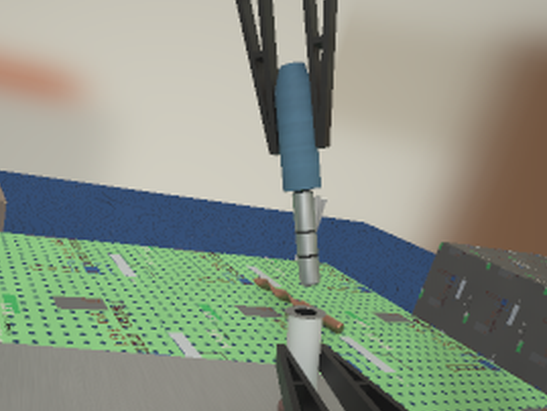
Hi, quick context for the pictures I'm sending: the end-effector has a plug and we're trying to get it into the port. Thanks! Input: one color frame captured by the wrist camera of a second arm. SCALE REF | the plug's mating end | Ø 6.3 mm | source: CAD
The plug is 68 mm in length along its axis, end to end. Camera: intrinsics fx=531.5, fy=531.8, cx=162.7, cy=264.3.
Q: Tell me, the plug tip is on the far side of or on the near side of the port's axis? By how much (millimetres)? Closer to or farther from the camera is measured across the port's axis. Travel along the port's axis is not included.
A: far side, 5 mm
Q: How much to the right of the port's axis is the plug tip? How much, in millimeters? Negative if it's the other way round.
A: 1
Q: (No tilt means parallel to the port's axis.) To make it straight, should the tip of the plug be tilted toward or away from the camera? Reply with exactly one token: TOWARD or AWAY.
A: AWAY
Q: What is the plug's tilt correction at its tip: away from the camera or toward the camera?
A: The tip needs 7° away from the camera.
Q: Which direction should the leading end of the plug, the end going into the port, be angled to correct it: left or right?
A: left
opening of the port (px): (305,312)
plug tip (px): (310,285)
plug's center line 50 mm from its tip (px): (296,124)
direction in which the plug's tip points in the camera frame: [0.11, 0.99, 0.10]
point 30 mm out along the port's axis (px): (312,216)
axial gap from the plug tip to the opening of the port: 7 mm
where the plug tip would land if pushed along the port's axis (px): (308,307)
